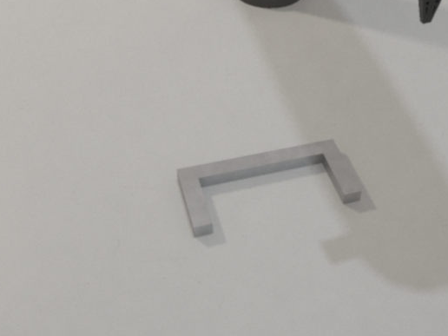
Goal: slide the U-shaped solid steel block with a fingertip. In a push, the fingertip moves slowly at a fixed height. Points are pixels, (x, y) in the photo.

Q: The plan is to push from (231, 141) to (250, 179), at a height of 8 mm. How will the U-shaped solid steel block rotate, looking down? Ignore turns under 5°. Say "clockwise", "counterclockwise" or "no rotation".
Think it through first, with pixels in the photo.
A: In the photo, it goes mostly down.
The center of mass is at (264, 175).
The push's line passes left of the center of mass.
Pushing down, left of the center of mass, turns it counterclockwise.
Answer: counterclockwise
